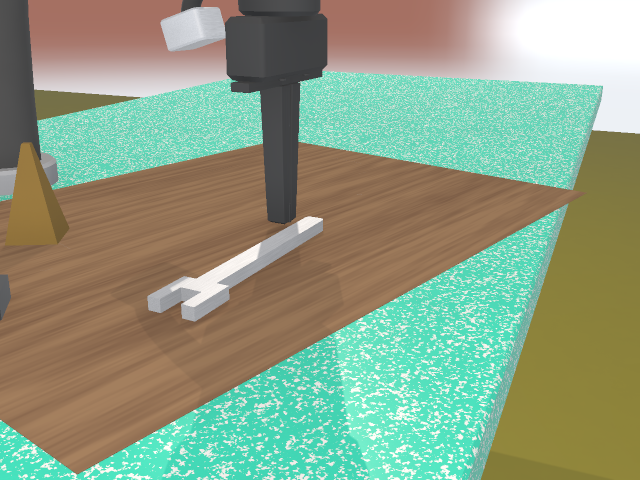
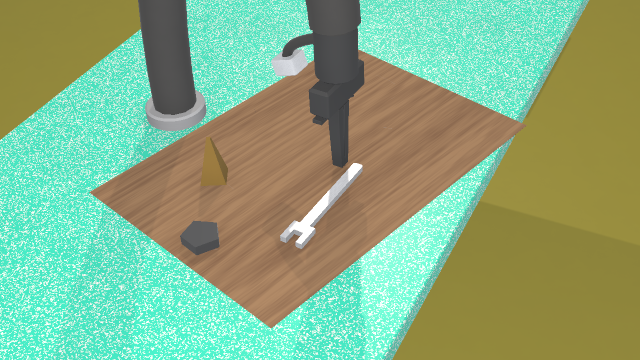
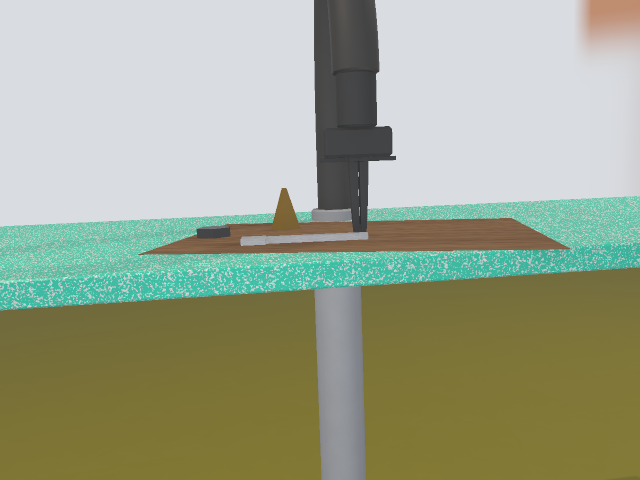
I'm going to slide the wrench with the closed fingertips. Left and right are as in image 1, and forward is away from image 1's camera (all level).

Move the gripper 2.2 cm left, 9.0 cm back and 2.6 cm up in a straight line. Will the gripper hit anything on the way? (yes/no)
no
